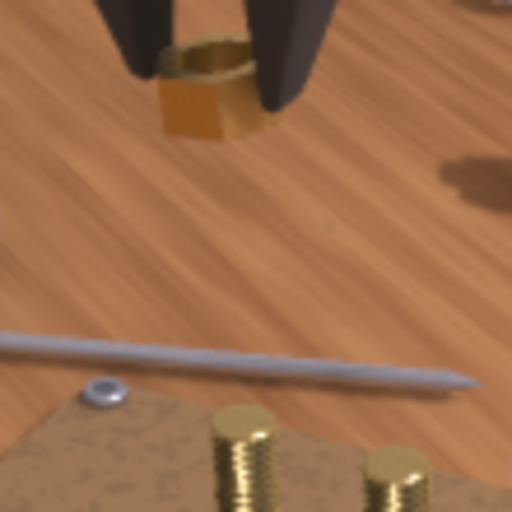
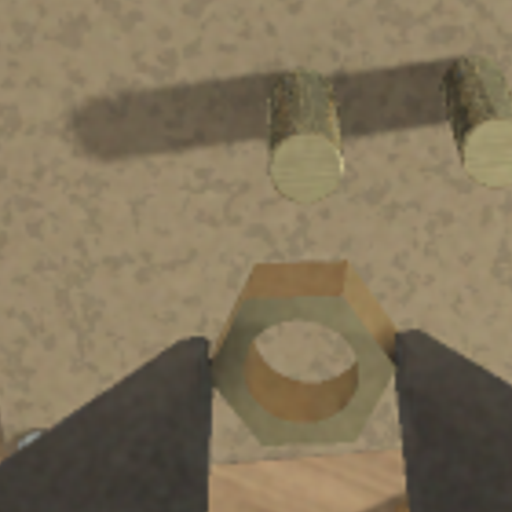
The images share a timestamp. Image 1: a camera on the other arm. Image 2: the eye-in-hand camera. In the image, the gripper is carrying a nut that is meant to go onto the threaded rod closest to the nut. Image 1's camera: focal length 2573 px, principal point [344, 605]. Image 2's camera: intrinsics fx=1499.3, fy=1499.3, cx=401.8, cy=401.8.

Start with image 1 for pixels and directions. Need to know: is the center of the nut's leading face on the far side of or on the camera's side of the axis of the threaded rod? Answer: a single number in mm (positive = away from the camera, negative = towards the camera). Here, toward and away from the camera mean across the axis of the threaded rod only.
0.4

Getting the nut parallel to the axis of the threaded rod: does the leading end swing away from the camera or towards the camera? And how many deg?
away, 3°

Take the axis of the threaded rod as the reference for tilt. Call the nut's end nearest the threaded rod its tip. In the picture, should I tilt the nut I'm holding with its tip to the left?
Yes

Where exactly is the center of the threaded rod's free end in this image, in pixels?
[243, 420]

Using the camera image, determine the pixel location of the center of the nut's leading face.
[225, 116]

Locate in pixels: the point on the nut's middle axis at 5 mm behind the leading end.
[218, 72]

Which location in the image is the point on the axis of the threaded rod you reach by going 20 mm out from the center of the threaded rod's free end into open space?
[234, 270]

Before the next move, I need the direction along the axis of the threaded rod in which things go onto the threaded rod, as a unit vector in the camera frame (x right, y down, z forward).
[0.02, 0.80, 0.60]

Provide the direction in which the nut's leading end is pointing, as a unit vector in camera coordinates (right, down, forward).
[0.11, 0.82, 0.56]

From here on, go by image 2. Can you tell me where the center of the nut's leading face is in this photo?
[308, 333]

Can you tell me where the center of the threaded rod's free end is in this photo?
[306, 169]

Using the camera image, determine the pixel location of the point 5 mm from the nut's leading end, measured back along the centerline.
[303, 361]

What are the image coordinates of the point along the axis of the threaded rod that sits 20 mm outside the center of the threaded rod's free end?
[309, 245]

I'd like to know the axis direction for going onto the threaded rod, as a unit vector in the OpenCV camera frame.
[-0.07, -0.48, 0.87]

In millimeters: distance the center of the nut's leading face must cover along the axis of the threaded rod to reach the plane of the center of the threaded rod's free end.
38.8 mm

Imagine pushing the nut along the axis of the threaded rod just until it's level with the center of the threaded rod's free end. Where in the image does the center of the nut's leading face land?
[302, 167]

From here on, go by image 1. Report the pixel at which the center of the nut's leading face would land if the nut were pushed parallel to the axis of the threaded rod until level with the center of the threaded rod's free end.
[241, 418]
